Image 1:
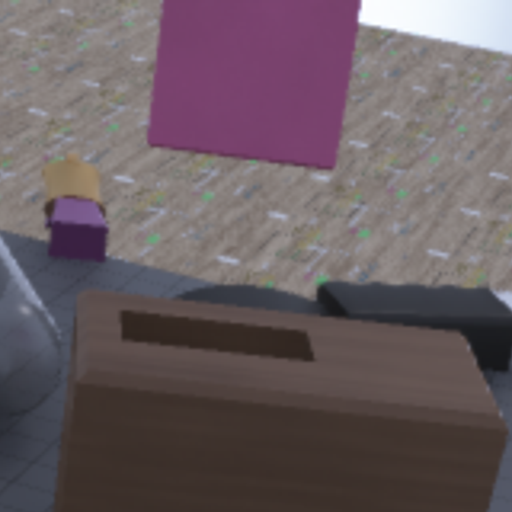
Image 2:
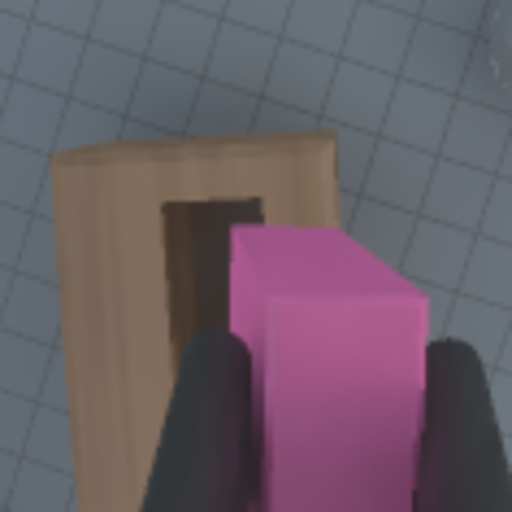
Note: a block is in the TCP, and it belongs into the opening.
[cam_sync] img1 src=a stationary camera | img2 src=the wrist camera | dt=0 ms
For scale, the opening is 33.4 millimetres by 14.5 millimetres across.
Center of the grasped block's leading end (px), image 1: (240, 153)
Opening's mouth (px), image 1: (216, 335)
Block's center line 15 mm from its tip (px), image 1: (253, 59)
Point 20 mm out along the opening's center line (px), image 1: (234, 221)
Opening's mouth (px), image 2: (218, 317)
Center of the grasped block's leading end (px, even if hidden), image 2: (280, 355)
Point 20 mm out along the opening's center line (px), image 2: (204, 343)
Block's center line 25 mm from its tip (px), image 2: (300, 398)
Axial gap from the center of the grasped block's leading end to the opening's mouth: 28 mm
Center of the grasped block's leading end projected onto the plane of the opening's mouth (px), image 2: (290, 316)
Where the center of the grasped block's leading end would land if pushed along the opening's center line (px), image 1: (215, 314)

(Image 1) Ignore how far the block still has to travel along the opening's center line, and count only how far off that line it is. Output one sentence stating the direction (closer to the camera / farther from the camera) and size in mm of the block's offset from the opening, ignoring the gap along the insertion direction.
The block is 10 mm farther from the camera.

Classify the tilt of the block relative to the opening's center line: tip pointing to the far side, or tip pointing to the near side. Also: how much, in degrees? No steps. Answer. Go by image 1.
Near side, 7.5 degrees

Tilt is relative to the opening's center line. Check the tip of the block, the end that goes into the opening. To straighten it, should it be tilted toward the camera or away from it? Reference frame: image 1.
Away from it

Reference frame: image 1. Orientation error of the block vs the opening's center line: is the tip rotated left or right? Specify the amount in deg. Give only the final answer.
Right, 1.1 degrees

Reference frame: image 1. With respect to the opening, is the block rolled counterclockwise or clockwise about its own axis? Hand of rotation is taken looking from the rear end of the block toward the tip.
Clockwise

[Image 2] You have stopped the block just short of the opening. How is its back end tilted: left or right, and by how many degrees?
Right, 7.5°

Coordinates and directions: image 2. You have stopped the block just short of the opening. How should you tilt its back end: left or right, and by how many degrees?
Left, 7.5°
